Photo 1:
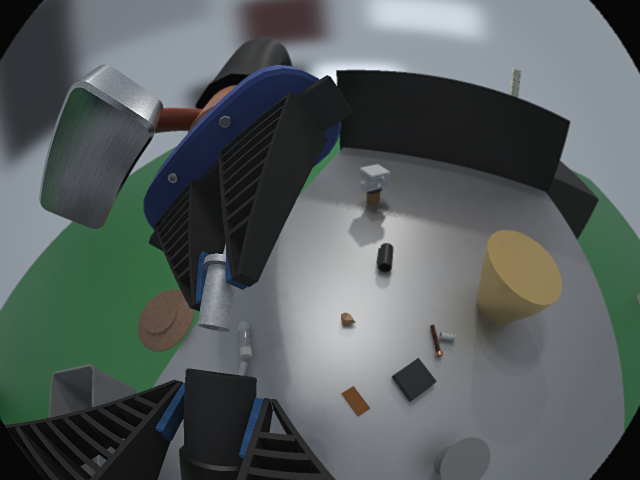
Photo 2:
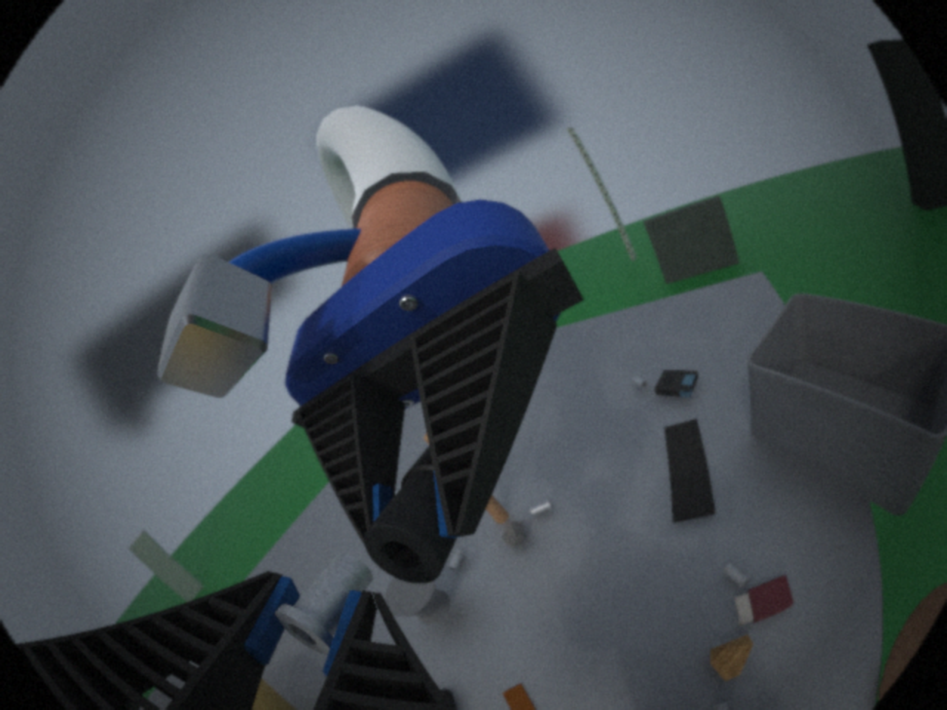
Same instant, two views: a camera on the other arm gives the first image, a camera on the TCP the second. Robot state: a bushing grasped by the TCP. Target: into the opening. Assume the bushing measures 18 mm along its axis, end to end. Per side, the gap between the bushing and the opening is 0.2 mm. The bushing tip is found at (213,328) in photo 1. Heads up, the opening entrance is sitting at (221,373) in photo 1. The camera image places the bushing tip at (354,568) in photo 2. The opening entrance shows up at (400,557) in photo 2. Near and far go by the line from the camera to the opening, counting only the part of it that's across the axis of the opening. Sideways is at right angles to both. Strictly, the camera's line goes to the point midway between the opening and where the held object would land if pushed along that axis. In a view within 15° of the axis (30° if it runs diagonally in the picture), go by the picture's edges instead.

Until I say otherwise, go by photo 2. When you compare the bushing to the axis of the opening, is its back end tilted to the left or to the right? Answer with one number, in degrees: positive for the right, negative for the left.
0
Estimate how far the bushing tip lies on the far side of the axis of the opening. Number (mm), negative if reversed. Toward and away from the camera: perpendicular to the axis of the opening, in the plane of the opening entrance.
-3.6
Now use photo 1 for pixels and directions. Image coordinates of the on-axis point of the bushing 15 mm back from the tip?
(222,274)
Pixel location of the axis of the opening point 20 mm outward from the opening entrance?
(227,305)
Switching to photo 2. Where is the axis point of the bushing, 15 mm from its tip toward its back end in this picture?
(312,621)
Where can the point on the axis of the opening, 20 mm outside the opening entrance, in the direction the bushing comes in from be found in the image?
(357,622)
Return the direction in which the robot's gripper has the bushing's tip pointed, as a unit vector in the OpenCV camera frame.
[0.27, -0.22, 0.94]
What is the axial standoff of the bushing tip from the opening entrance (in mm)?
11.6 mm
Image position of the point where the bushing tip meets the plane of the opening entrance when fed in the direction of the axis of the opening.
(380,533)
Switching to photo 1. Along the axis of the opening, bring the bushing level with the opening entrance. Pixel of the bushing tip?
(209,373)
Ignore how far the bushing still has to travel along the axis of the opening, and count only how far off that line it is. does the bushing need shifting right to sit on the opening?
yes
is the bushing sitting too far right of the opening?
no
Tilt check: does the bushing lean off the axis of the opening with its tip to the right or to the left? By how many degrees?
0°
